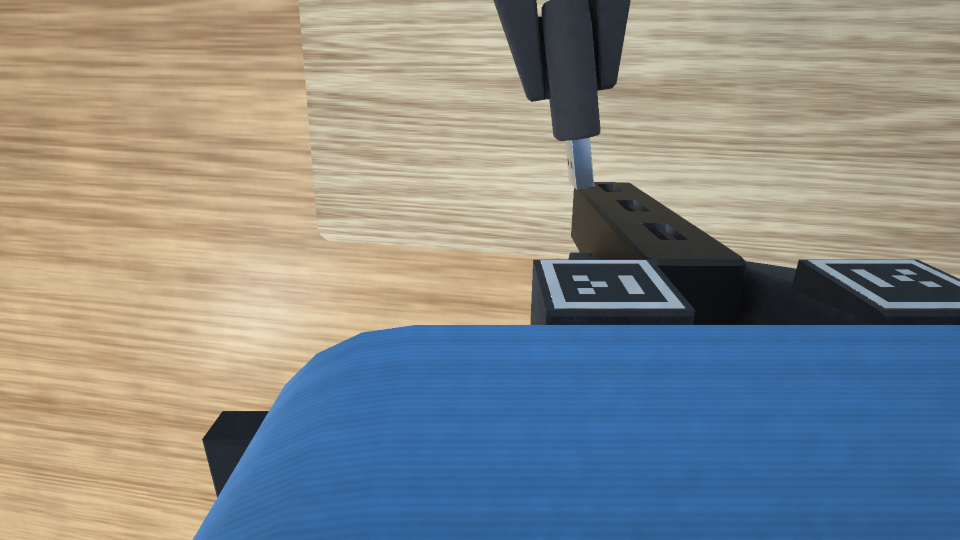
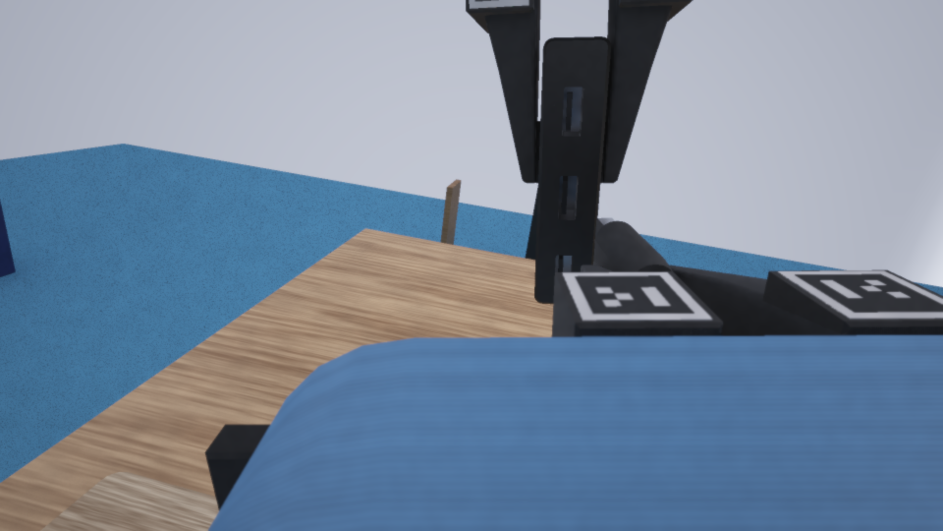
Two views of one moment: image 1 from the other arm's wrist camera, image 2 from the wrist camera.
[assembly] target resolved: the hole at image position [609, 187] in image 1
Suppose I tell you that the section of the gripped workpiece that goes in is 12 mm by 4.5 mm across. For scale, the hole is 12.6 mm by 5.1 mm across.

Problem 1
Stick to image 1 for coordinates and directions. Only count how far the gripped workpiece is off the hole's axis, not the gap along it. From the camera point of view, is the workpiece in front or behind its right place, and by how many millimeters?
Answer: In front, 14.6 mm

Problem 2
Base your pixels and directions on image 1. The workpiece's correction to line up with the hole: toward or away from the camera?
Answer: Away

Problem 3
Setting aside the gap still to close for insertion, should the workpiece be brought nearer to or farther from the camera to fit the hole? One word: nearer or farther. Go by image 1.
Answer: farther

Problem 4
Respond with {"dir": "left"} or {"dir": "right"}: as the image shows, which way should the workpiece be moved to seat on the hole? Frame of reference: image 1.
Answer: {"dir": "right"}

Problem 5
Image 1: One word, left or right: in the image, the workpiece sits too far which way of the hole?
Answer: left

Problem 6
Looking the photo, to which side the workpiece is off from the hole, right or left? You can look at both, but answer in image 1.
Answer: Left

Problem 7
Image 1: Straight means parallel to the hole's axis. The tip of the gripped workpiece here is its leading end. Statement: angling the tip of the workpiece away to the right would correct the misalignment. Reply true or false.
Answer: false

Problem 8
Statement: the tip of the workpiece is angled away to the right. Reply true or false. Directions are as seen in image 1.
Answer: true
